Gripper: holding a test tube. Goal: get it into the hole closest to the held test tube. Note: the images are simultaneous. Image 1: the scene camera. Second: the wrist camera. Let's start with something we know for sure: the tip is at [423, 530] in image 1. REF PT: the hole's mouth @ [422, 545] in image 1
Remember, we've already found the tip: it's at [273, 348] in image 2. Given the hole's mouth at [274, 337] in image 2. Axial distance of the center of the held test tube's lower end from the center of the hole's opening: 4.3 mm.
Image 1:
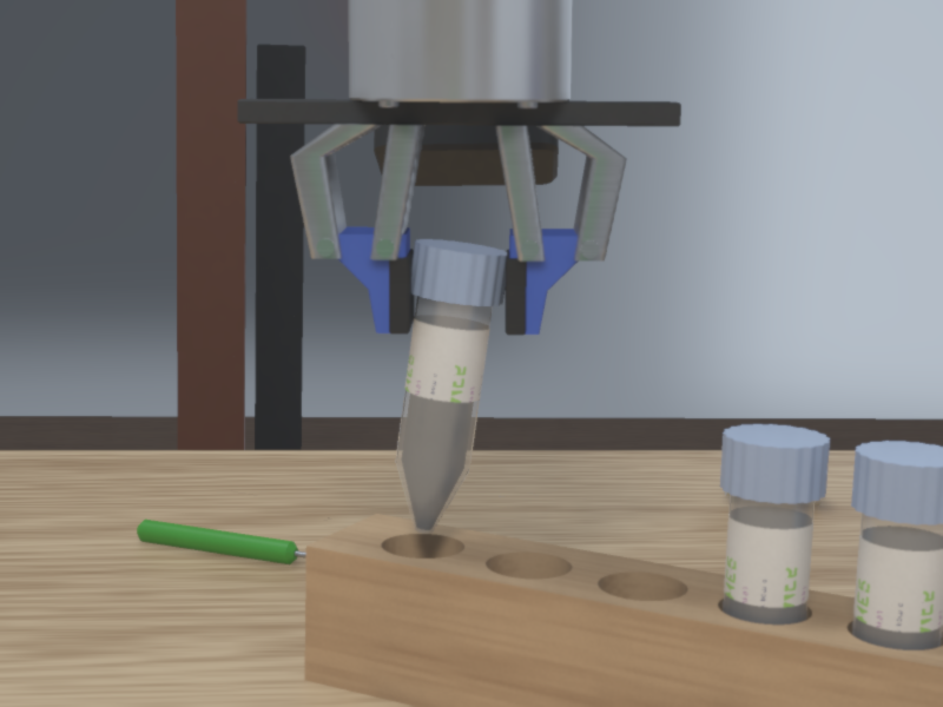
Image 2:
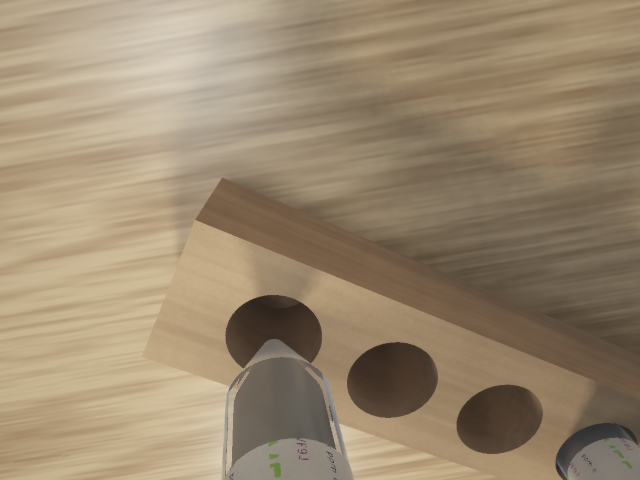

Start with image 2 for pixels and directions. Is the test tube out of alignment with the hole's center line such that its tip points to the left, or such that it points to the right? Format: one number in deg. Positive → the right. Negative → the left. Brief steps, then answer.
Tip at [273, 348]
30 mm back along its center line: [283, 449]
If it were straight, that would be at [264, 451]
The difference has a component of 19.1 px to the right
At about 6.01 px/mm, that's 19.1 / 6.01 = 3.2 mm
Its back end leans asin(3.2 / 30) = 6° that way, so its tip points to the left
=> -6
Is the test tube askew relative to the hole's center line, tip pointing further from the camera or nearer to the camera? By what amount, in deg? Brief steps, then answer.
Tip at [273, 348]
30 mm back along its center line: [283, 449]
If it were straight, that would be at [264, 451]
The difference has a component of 2.0 px nearer to the camera
At about 4.65 px/mm, that's 2.0 / 4.65 = 0.4 mm
Its back end leans asin(0.4 / 30) = 1° that way, so its tip points further from the camera
=> Further, 1 degree
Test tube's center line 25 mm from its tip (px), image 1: [435, 441]
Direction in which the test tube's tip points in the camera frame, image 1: [-0.14, 0.98, 0.17]
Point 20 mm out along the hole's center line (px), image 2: [269, 394]
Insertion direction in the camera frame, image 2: [-0.04, -0.36, 0.93]
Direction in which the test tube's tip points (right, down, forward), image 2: [-0.15, -0.36, 0.92]
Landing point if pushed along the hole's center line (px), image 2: [274, 337]
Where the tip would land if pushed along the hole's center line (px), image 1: [423, 545]
